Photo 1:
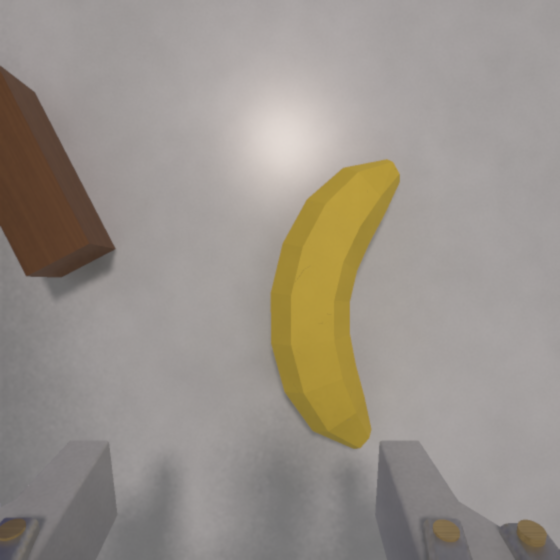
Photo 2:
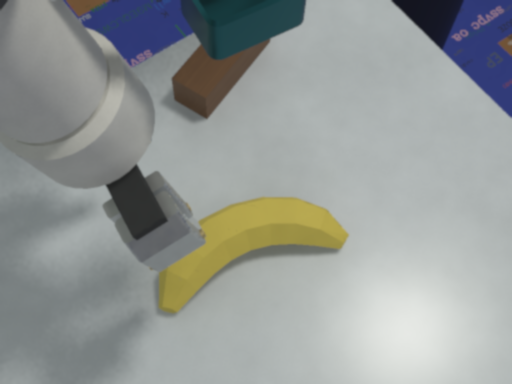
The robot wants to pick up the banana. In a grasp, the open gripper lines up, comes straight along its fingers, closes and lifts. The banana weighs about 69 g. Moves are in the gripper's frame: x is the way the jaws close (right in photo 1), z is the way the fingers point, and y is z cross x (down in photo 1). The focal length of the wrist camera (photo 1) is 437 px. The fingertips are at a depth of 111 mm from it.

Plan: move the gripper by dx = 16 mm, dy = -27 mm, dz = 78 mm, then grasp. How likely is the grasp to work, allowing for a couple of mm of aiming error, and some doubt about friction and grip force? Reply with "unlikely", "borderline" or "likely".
borderline

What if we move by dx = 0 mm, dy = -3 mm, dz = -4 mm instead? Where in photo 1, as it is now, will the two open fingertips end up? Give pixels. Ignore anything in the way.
(105, 481) and (381, 482)

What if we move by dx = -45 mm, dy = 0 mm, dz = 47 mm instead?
(37, 389) and (223, 389)

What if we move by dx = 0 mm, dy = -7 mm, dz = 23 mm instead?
(139, 406) and (362, 406)
